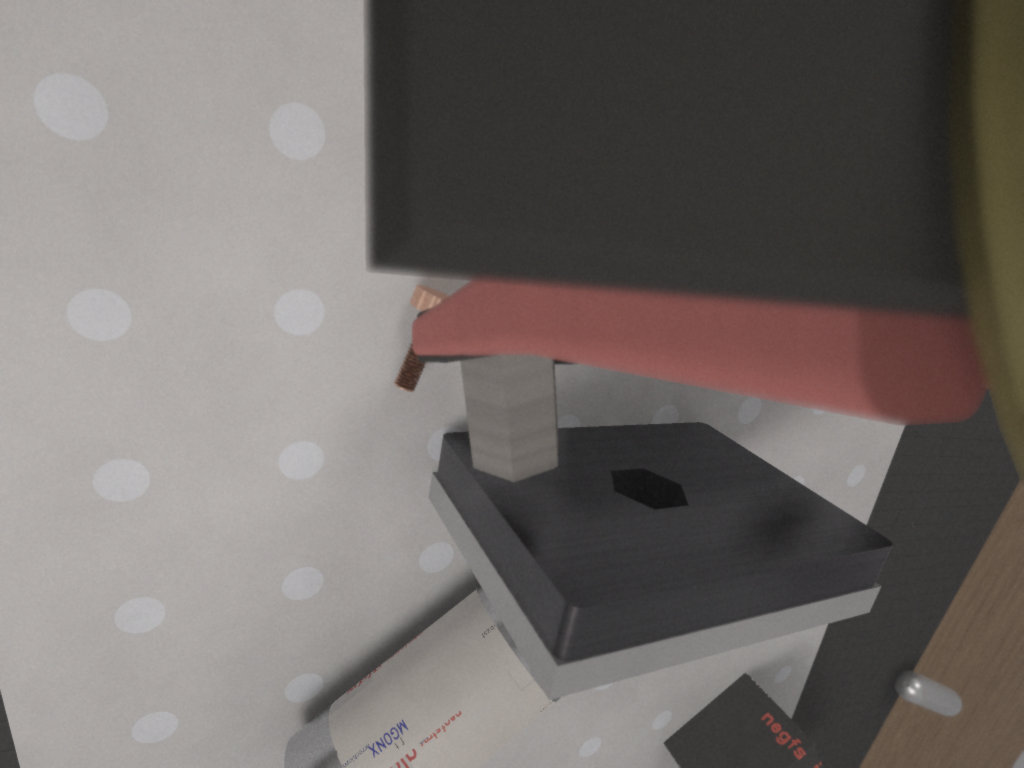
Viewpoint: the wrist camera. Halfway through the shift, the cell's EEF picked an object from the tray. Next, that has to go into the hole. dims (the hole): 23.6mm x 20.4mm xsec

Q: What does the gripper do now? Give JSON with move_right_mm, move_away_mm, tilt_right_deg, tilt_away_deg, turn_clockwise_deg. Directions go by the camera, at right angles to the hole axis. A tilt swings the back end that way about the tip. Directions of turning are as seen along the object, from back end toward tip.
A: {"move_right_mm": 34.8, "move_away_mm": 23.3, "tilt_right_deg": 12, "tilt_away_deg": 10, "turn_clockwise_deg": 0}

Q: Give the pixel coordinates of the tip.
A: (517, 457)

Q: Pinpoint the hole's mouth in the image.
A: (648, 487)

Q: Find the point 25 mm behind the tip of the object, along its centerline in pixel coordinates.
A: (509, 365)

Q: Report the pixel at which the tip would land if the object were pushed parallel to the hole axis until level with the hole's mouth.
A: (510, 493)
